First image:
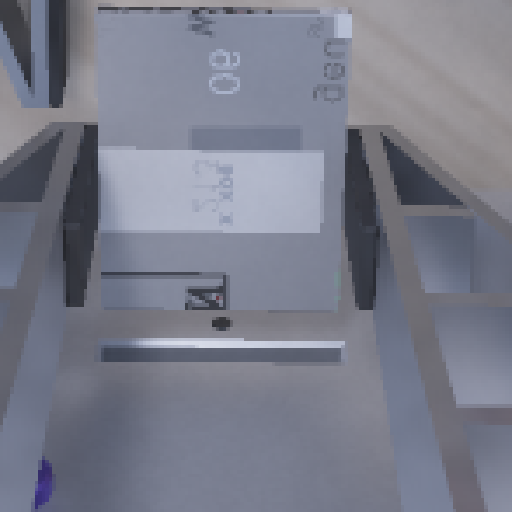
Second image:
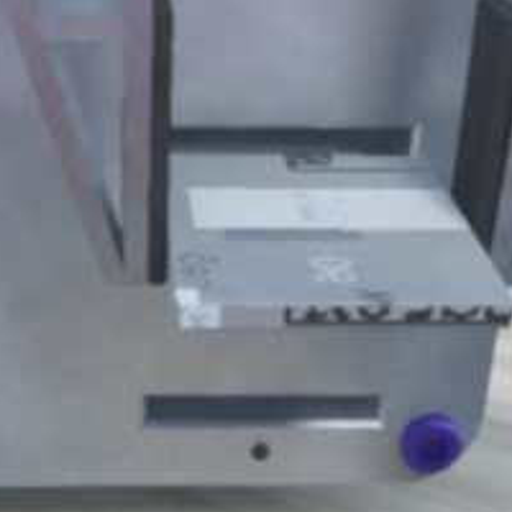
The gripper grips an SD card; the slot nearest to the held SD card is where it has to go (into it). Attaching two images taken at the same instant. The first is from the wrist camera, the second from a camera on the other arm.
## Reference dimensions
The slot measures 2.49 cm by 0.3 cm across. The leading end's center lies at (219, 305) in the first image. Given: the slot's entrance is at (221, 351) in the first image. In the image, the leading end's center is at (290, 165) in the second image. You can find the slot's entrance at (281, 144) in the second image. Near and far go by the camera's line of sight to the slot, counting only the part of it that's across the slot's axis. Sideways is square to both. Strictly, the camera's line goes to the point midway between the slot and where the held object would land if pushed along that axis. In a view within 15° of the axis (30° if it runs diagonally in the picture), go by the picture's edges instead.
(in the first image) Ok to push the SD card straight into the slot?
Yes. It's lined up and straight, so push it straight in.

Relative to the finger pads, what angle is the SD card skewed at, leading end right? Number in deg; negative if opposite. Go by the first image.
0

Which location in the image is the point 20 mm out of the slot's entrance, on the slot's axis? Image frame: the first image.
(223, 177)

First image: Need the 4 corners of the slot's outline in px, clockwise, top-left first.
(102, 341), (340, 344), (343, 360), (99, 358)

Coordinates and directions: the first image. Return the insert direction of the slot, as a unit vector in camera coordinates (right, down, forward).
[-0.01, 0.93, 0.37]

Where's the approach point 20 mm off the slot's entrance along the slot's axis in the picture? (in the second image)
(310, 222)

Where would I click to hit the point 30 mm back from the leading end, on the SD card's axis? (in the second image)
(342, 304)

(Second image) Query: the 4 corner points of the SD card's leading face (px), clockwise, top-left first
(158, 153), (423, 155), (420, 177), (158, 176)

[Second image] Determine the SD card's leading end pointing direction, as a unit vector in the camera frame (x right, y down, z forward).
[-0.05, -0.53, 0.84]

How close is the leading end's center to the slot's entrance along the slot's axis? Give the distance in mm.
5 mm

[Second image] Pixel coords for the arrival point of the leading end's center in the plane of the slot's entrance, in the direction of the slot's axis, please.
(283, 147)

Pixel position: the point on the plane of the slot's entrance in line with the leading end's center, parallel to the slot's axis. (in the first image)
(219, 350)

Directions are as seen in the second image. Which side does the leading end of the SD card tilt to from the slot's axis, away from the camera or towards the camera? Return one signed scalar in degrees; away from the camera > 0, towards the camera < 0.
0
